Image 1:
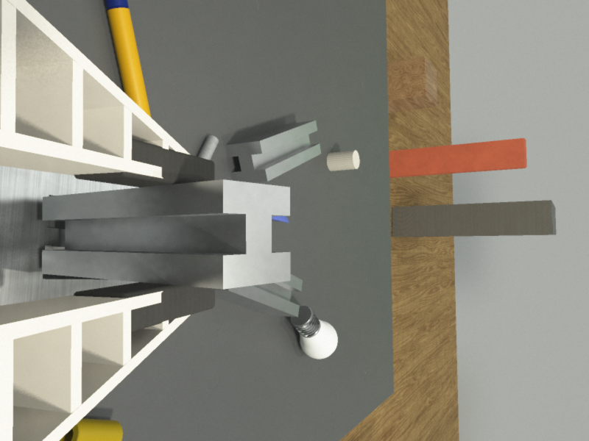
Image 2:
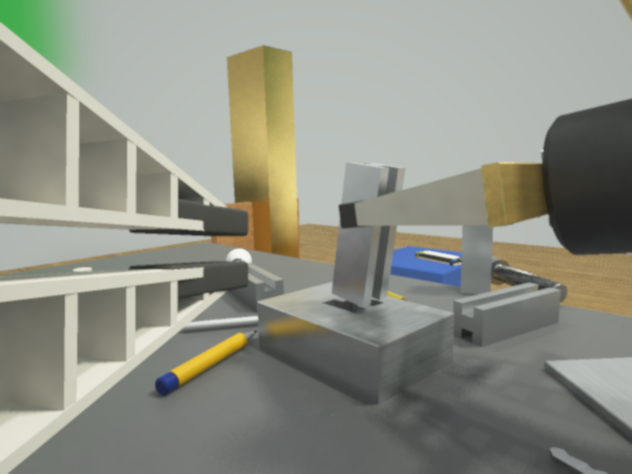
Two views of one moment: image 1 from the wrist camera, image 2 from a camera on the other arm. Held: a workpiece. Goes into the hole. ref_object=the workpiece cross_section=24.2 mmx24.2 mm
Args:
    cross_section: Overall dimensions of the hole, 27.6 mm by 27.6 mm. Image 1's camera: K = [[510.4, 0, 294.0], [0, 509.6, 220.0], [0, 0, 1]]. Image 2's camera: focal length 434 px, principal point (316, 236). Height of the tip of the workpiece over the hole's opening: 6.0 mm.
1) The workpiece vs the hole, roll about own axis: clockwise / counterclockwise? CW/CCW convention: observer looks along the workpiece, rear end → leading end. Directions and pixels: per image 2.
counterclockwise

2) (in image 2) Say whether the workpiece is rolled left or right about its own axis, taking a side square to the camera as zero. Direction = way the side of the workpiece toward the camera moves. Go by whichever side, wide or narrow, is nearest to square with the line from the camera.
left

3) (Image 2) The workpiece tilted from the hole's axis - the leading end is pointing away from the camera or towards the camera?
away

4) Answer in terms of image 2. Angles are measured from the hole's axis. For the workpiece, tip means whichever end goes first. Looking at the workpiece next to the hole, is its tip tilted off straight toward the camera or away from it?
Its tip is tilted off away from the camera.

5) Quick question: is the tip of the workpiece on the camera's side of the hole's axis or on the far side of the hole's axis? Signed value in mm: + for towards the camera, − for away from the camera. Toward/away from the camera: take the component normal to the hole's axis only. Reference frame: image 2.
4.9

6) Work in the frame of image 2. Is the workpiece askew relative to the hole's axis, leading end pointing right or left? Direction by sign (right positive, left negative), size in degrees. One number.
-7

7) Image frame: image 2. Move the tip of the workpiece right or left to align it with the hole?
left

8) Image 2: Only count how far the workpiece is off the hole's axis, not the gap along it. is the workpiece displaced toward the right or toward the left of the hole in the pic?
toward the right
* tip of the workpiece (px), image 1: (78, 235)
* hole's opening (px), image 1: (81, 239)
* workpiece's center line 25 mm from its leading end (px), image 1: (123, 234)
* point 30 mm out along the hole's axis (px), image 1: (145, 238)
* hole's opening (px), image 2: (353, 302)
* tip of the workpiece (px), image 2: (359, 295)
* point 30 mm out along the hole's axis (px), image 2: (352, 255)
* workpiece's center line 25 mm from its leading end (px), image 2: (364, 256)
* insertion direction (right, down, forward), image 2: [0.03, 0.99, 0.16]
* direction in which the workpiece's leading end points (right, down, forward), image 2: [-0.09, 0.96, 0.25]
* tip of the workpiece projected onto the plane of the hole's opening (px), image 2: (359, 305)
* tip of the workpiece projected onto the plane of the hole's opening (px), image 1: (66, 235)

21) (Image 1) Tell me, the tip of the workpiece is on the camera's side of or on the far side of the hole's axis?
camera's side

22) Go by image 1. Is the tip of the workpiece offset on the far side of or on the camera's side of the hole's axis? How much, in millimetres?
6.0 mm to the camera's side

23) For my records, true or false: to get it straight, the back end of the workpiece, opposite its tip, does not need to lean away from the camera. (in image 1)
False
